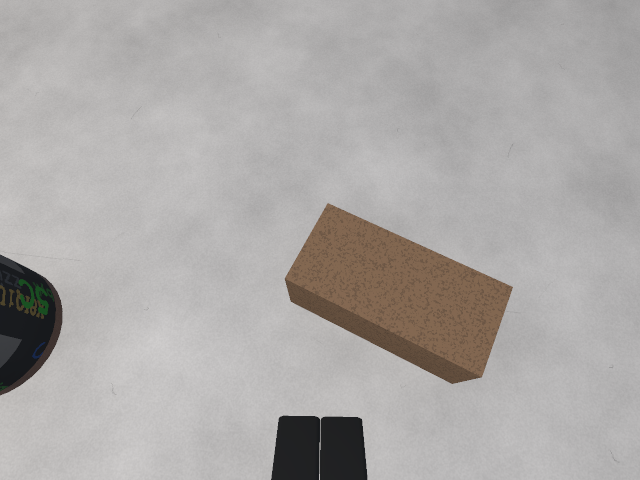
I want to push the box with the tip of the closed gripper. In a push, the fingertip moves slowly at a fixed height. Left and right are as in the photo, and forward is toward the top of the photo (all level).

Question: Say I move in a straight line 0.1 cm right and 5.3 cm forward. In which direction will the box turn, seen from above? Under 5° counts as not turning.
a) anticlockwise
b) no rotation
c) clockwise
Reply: c

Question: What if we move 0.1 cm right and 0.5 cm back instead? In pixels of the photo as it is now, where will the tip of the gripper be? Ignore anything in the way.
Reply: (322, 438)

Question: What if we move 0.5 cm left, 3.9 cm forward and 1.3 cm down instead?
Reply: (307, 317)

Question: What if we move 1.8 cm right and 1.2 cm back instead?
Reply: (376, 465)
